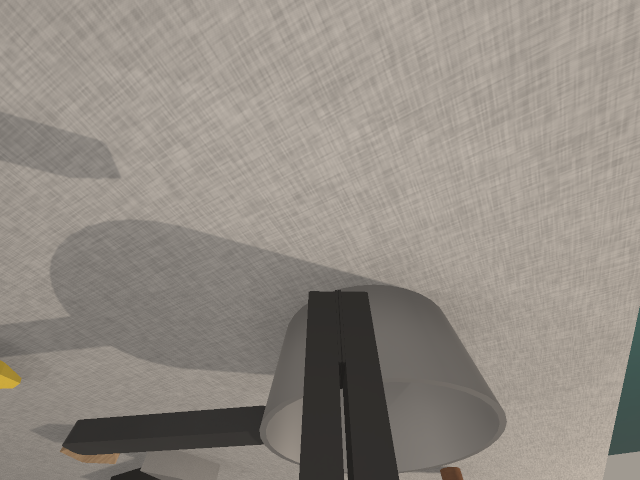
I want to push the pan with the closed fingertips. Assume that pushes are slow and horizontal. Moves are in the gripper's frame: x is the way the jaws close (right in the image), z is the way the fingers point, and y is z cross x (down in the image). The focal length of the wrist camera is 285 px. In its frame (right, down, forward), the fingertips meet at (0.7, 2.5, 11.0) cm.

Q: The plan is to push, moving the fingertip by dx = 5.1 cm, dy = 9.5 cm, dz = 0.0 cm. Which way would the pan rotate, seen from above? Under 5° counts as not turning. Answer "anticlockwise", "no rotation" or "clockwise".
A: clockwise
